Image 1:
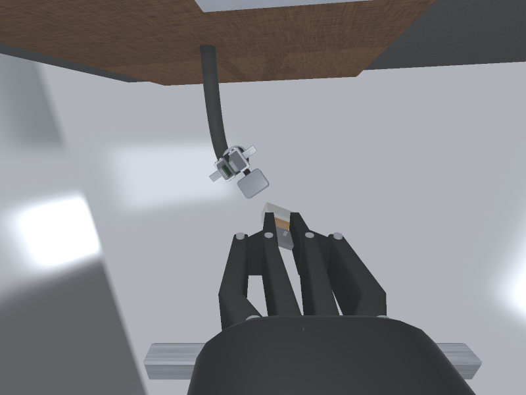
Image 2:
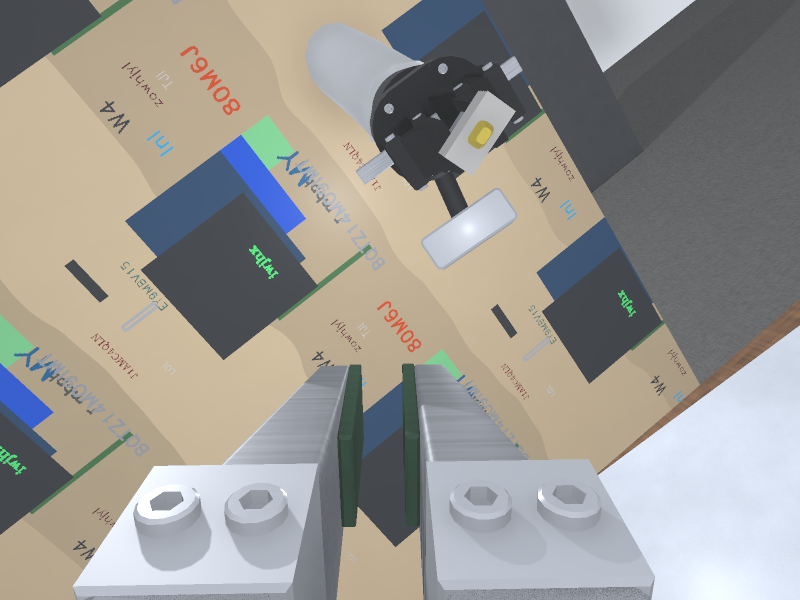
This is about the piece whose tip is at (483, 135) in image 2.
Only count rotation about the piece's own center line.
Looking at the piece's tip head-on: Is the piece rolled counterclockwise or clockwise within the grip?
Counterclockwise
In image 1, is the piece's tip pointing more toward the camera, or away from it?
Away
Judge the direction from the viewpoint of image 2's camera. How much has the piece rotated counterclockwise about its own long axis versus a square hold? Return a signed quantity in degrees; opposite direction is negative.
22.2
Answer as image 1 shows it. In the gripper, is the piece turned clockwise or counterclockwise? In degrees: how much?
Clockwise, 22.2°
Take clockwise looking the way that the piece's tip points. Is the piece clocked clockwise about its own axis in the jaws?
Yes
